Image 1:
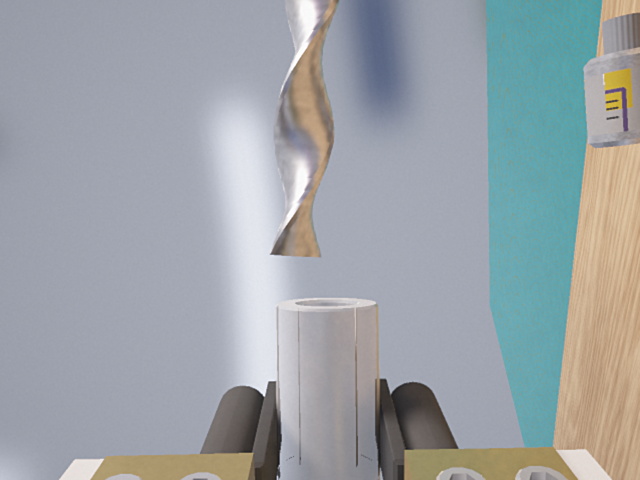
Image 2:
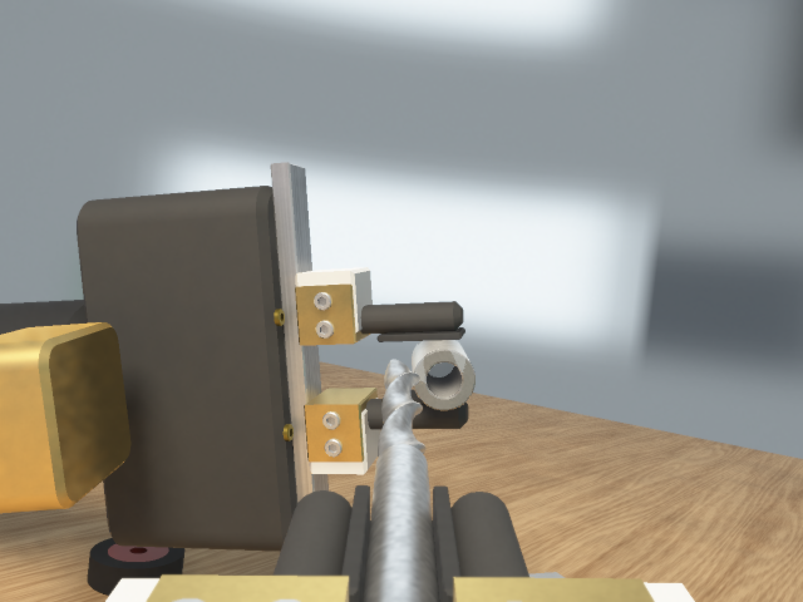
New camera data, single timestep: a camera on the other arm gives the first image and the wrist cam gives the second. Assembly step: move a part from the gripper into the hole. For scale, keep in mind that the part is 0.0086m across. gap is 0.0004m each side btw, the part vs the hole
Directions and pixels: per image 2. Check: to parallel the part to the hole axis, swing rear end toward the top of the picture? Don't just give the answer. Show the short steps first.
Leading end at (402, 372)
50 mm back along its center line: (401, 451)
If it were straight, that would be at (402, 430)
The difference has a component of 21.0 px toward the bottom of the picture
At about 5.58 px/mm, that's 21.0 / 5.58 = 3.8 mm
Its rear end leans asin(3.8 / 50) = 4° that way, so its leading end points toward the top of the picture
Answer: Yes

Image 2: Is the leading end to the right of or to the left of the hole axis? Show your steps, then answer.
Leading end at (402, 372), hole at (444, 380)
Gap along the axis ≈ 7.8 mm
Pushed straight in, it lands at (402, 366)
Its miss has a component of 42.0 px left
Scale that way ≈ 3.83 px/mm
Offset = 42.0 / 3.83 = 11.0 mm
Answer: Left

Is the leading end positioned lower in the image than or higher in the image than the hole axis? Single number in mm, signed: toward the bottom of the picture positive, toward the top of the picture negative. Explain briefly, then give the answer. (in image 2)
Leading end at (402, 372), hole at (444, 380)
Gap along the axis ≈ 7.8 mm
Pushed straight in, it lands at (402, 366)
Its miss has a component of 13.7 px toward the top of the picture
Scale that way ≈ 3.77 px/mm
Offset = 13.7 / 3.77 = 3.6 mm
Answer: -3.6

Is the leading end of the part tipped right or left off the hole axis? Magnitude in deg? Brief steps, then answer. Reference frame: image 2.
Leading end at (402, 372)
50 mm back along its center line: (401, 451)
If it were straight, that would be at (402, 430)
The difference has a component of 0.2 px left
At about 5.73 px/mm, that's 0.2 / 5.73 = 0.0 mm
Its rear end leans asin(0.0 / 50) = 0° that way
Answer: 0°
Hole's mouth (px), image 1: (326, 302)
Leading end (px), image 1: (296, 256)
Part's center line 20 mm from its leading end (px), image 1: (305, 113)
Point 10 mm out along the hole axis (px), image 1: (326, 240)
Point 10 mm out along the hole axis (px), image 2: (446, 389)
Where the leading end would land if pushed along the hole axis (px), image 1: (296, 311)

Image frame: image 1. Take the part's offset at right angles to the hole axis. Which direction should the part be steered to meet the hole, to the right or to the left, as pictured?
It should be steered to the right.

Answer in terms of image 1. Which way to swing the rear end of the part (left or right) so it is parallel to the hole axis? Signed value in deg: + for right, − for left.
-4

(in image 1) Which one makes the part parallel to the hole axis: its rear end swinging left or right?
Left
